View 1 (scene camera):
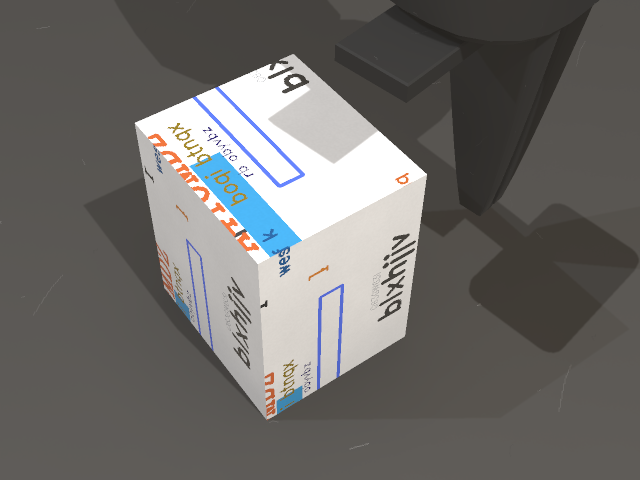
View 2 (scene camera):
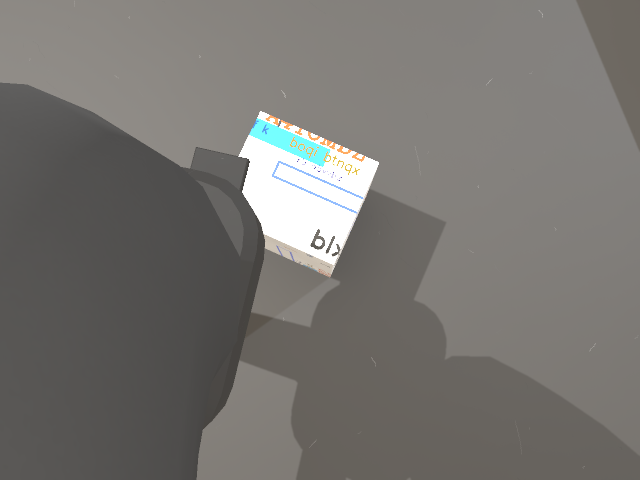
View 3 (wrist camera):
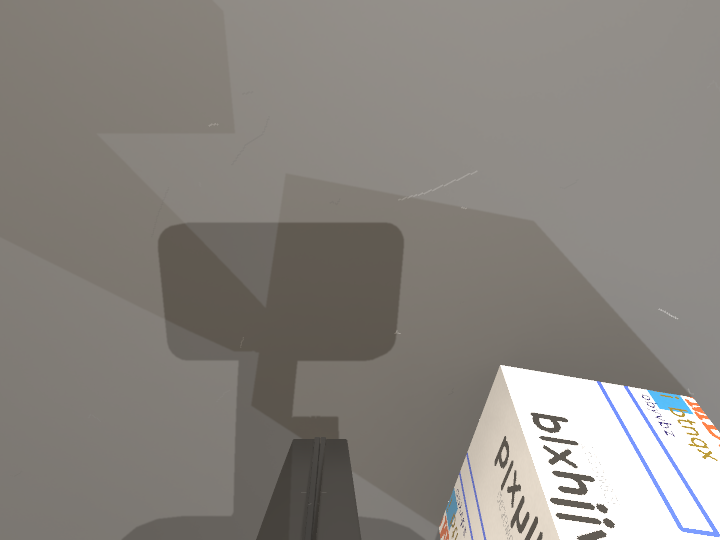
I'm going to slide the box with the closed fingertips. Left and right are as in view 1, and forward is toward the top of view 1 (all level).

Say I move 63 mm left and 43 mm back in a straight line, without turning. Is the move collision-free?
No
